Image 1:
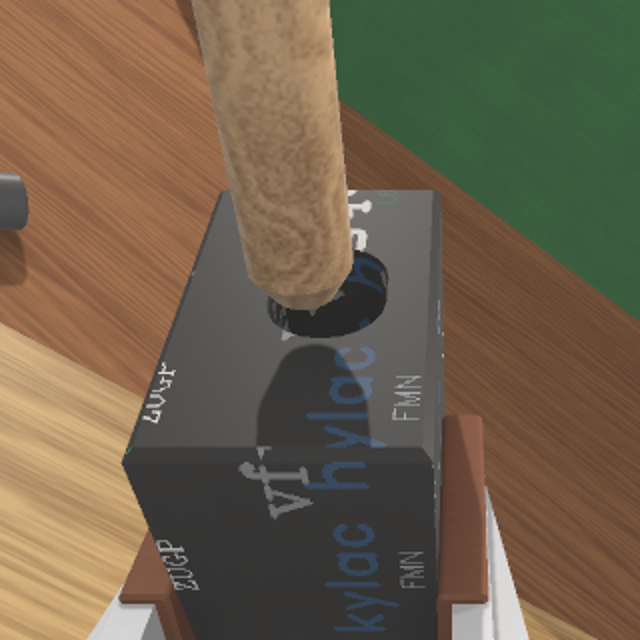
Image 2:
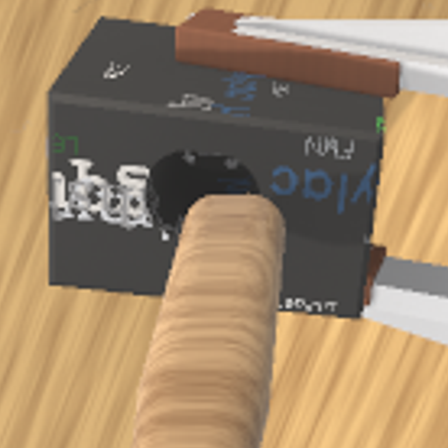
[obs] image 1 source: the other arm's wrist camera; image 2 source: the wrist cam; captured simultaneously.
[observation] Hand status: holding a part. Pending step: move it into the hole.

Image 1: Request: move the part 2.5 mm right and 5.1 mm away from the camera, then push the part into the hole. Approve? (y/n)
No. Turn the part 7° clockwise, as seen from its tail end. Then make that move, and guide it straight in.
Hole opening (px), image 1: [328, 290]
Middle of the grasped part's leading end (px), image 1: [304, 284]
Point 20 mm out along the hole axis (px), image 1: [305, 116]
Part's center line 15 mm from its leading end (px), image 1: [284, 149]
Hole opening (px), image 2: [202, 197]
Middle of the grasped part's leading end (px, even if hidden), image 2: [236, 221]
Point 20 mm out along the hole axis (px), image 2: [189, 244]
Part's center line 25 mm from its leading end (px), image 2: [225, 282]
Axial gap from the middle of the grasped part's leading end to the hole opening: 4.6 mm
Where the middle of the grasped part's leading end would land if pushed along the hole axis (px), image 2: [238, 211]
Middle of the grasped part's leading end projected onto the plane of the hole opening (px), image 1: [310, 319]
